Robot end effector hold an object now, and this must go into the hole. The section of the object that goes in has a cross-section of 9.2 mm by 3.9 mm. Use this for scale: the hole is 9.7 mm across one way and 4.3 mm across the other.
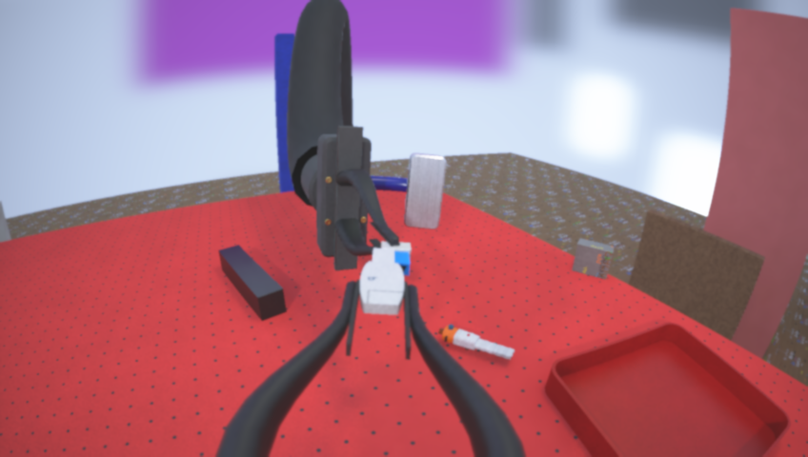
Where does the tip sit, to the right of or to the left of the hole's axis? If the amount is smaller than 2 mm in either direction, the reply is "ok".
Left

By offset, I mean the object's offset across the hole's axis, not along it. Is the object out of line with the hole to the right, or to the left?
left

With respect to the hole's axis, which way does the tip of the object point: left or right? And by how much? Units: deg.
Right, 2 degrees

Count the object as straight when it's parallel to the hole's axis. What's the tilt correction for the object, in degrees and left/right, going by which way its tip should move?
2° left

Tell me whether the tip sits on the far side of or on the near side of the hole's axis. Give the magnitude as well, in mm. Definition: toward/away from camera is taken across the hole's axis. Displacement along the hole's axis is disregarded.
Near side, 14.2 mm

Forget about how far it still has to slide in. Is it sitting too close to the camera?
Yes

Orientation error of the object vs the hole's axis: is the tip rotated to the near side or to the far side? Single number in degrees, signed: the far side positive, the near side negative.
-4

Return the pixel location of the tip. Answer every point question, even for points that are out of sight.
(383,252)

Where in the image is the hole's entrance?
(396,269)

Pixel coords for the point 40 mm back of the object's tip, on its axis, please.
(381,304)

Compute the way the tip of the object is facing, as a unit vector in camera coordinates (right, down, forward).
[-0.03, -0.40, 0.92]

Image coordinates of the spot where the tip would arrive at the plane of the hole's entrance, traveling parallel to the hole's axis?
(383,243)
